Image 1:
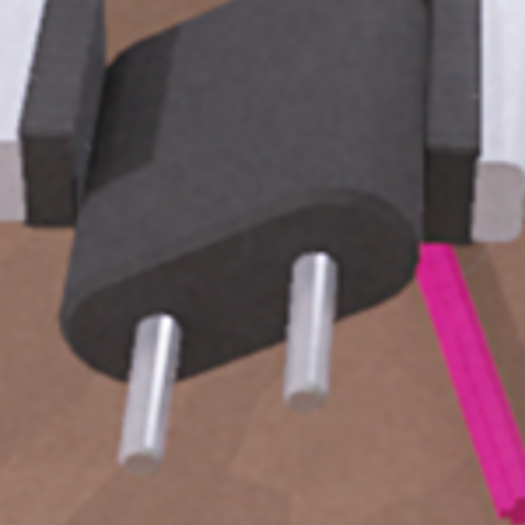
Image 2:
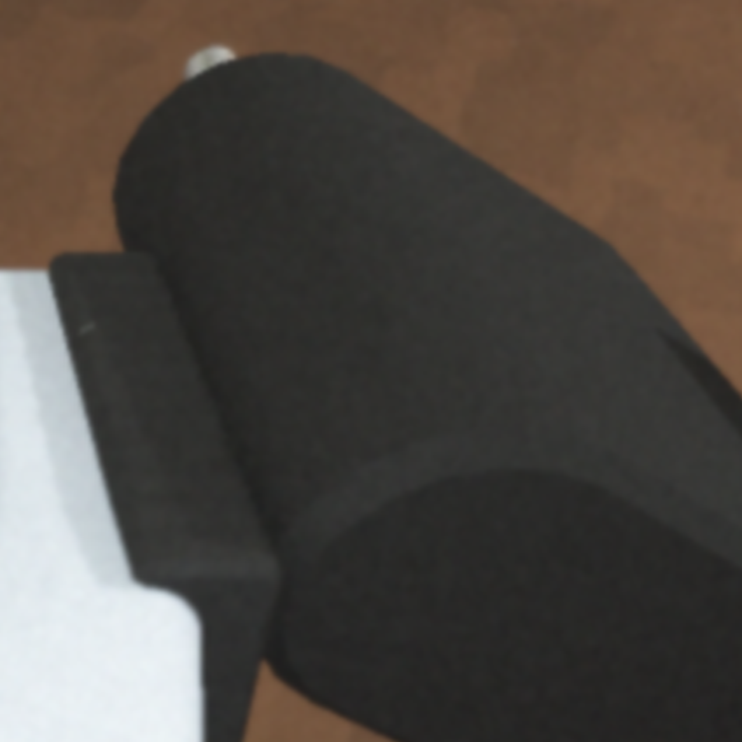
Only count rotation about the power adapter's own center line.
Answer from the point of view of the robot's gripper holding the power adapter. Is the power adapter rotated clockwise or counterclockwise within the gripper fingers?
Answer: clockwise
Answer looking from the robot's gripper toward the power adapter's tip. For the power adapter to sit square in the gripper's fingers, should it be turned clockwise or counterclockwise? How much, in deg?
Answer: 31 deg counterclockwise
